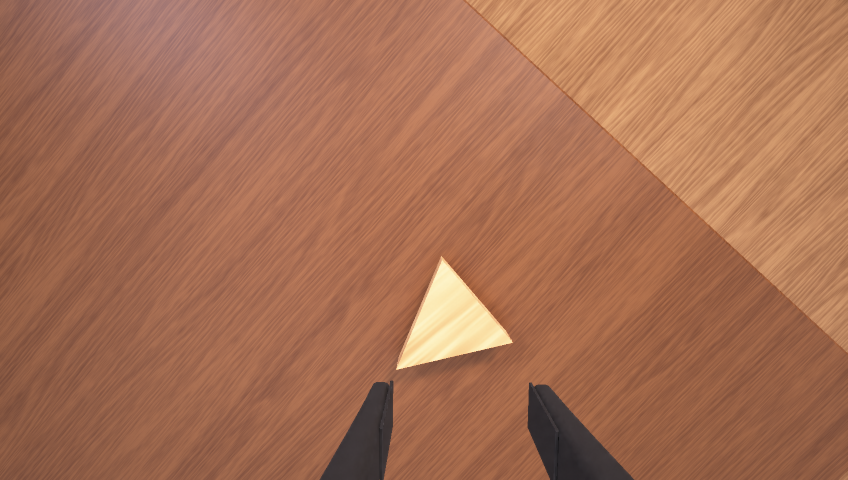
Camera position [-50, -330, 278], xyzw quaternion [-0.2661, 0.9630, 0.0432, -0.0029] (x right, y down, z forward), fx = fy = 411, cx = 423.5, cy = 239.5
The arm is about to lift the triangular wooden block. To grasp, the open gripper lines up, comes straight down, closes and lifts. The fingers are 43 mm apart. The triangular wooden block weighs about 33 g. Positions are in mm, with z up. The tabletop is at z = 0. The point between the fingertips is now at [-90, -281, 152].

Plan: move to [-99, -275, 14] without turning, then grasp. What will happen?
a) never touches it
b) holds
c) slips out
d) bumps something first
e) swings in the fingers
d

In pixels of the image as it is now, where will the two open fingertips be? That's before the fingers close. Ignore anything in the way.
[419, 315] and [485, 316]

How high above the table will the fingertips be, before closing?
14 mm
